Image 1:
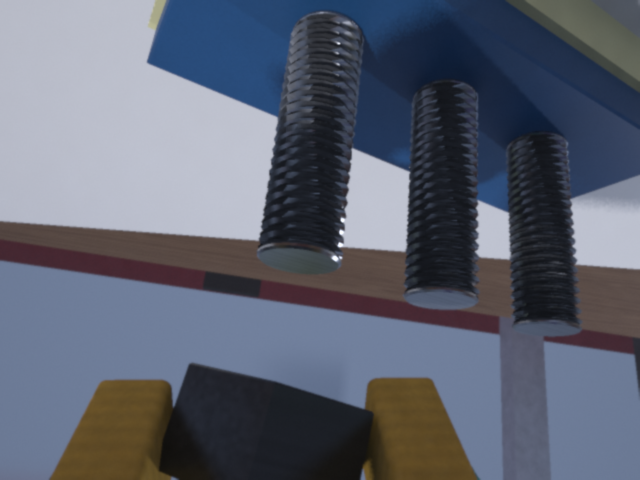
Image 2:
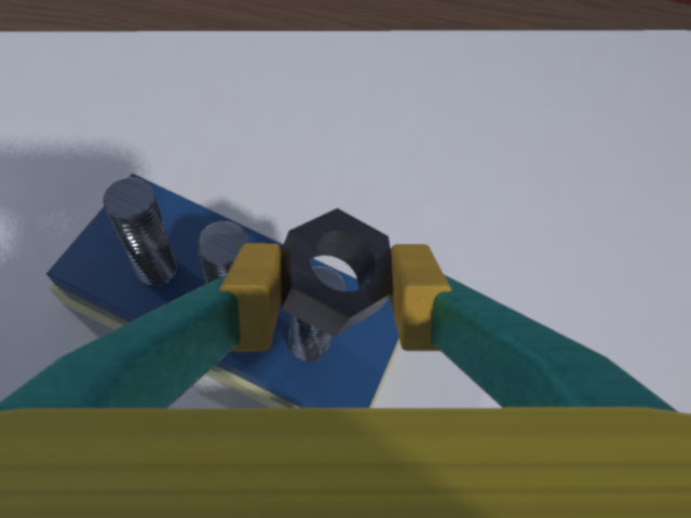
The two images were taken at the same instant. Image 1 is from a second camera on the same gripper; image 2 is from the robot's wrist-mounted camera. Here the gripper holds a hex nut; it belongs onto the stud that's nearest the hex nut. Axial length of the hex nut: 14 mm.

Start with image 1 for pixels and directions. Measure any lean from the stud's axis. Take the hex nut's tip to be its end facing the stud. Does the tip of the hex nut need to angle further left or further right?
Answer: Further left
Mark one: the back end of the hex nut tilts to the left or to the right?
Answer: left
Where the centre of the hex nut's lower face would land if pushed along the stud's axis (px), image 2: (320, 315)
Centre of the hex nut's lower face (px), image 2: (328, 283)
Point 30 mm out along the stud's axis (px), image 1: (276, 440)
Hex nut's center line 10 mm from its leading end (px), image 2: (339, 266)
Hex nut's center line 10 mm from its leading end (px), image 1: (264, 462)
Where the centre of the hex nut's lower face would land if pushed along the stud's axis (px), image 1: (302, 246)
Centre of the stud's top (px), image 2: (321, 288)
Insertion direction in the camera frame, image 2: [-0.14, 0.46, 0.88]
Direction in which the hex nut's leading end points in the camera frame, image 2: [-0.28, 0.45, 0.85]
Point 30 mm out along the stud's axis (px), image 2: (332, 240)
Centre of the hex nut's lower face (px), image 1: (284, 390)
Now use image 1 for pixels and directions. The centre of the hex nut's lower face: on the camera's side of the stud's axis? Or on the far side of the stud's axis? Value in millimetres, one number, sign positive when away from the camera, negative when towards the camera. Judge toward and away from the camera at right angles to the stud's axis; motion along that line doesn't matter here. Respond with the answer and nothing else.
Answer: -9.0
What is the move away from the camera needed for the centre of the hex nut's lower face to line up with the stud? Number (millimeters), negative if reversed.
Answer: +9.0
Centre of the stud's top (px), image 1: (298, 262)
